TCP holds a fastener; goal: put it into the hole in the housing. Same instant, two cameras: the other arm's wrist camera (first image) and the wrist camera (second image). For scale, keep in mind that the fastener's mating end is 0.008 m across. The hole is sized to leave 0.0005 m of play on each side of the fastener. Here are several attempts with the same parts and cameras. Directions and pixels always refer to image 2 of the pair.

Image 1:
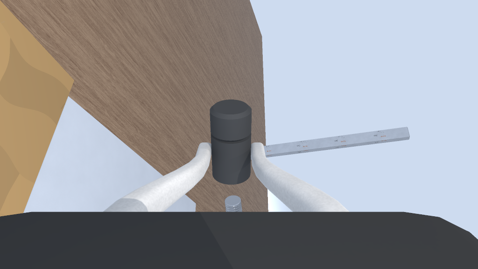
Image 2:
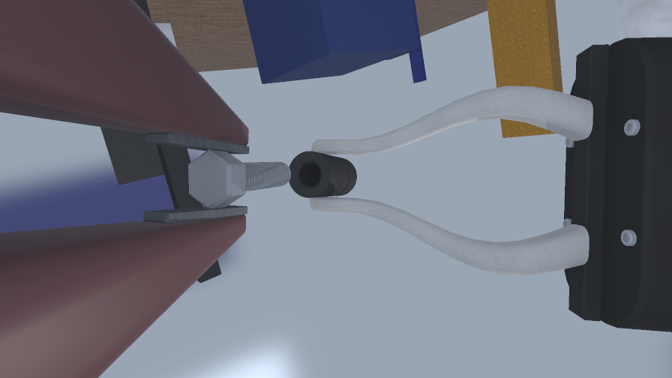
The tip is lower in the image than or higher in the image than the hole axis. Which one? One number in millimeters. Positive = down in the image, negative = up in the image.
0.5

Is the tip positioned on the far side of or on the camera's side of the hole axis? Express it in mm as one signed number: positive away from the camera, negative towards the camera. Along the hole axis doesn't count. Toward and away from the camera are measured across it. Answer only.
1.9
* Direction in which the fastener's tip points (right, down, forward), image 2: [0.36, -0.07, 0.93]

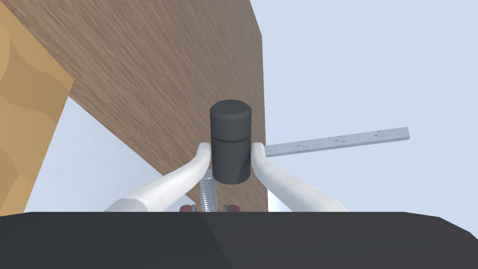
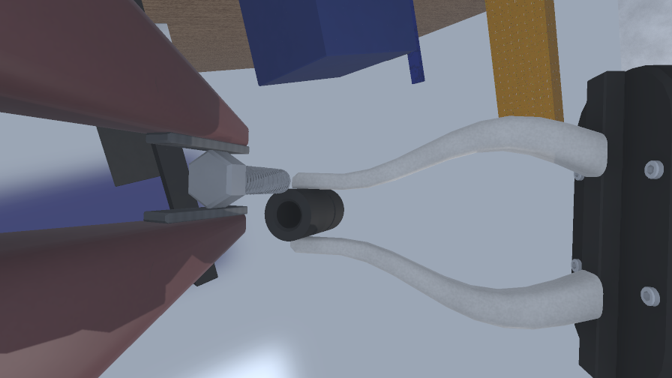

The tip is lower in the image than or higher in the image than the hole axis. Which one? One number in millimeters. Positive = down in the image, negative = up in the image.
-11.0

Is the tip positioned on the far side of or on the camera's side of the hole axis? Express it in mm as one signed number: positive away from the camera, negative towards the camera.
1.0

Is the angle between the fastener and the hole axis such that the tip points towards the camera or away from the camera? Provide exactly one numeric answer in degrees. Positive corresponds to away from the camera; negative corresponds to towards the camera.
0
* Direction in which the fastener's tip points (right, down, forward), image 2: [0.36, 0.01, 0.93]

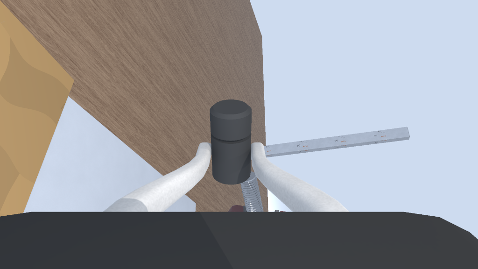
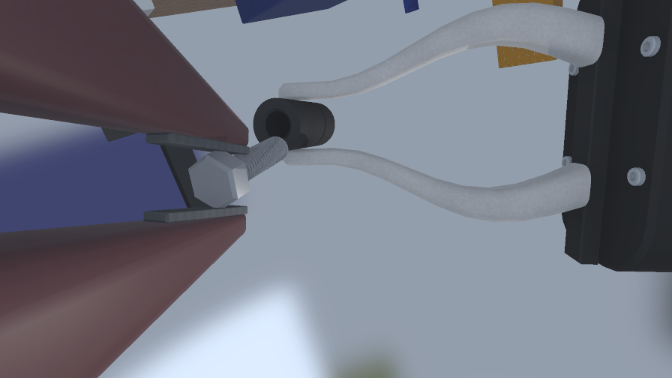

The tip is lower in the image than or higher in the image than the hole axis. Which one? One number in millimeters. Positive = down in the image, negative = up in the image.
7.2

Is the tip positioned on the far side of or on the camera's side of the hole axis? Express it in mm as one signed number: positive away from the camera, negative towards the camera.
-0.3

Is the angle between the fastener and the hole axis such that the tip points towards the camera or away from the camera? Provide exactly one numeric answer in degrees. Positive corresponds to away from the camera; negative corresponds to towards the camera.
0
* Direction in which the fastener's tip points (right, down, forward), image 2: [0.32, -0.34, 0.88]
